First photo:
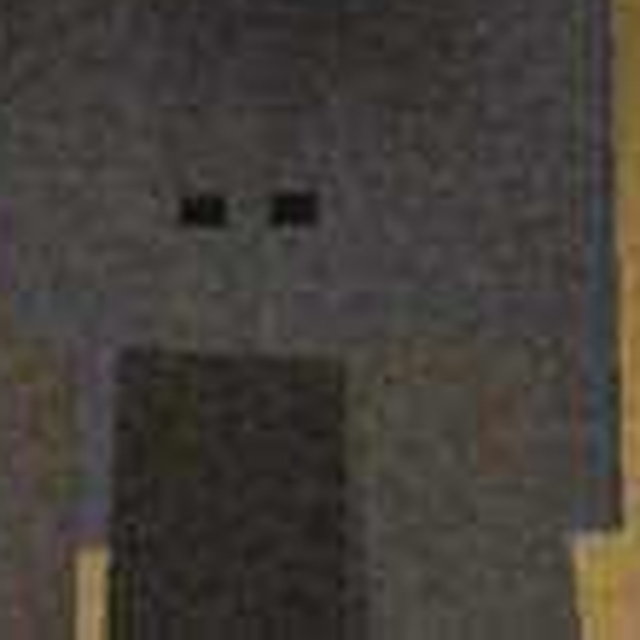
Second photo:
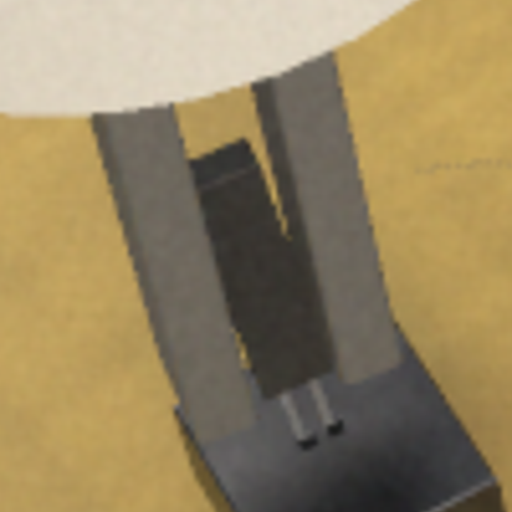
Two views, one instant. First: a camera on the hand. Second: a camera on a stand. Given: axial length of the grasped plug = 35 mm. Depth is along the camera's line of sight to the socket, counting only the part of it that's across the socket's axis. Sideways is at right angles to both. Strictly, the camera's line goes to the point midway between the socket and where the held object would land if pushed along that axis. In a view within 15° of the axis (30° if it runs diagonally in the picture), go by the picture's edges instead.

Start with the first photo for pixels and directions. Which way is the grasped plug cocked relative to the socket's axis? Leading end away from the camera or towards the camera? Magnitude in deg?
Away, 3.4°
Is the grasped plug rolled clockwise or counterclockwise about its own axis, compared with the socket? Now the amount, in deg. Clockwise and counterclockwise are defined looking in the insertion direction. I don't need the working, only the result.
Clockwise, 5.6°
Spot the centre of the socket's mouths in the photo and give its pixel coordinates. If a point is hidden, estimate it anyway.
(248, 214)
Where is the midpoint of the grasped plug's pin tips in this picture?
(232, 243)
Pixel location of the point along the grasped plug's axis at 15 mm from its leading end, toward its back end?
(224, 564)
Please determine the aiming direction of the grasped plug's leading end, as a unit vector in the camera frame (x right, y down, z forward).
[0.08, -0.37, 0.93]
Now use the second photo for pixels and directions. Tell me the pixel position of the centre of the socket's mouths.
(321, 434)
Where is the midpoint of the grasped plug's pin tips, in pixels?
(313, 428)
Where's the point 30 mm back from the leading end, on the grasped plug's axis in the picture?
(231, 206)
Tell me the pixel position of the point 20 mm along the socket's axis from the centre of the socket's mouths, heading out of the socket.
(281, 297)
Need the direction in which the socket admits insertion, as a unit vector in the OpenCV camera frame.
[0.03, 0.67, 0.74]
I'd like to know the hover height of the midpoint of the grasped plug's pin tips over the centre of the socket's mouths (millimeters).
1.4 mm
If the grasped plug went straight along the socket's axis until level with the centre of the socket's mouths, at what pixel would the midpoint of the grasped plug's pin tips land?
(316, 437)
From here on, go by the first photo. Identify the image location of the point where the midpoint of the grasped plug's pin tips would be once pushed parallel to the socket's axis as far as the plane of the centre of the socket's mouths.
(231, 213)
